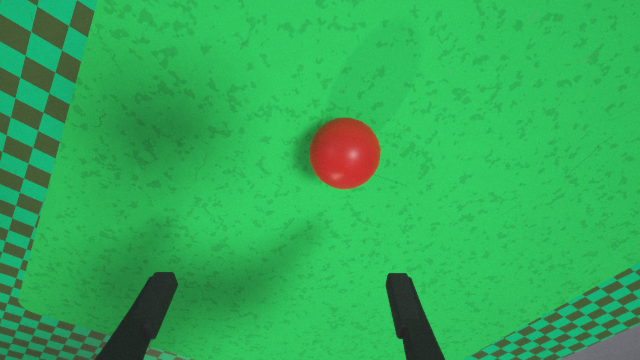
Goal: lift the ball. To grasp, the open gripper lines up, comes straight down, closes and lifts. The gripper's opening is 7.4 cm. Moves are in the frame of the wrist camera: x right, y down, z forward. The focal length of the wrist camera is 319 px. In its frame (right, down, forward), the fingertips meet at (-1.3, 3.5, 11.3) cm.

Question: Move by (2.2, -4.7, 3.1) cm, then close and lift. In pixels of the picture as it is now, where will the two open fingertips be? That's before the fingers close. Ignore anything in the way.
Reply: (257, 152) and (420, 154)

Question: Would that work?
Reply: Yes

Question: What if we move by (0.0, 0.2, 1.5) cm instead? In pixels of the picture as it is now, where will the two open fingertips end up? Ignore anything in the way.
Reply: (193, 272) and (378, 272)
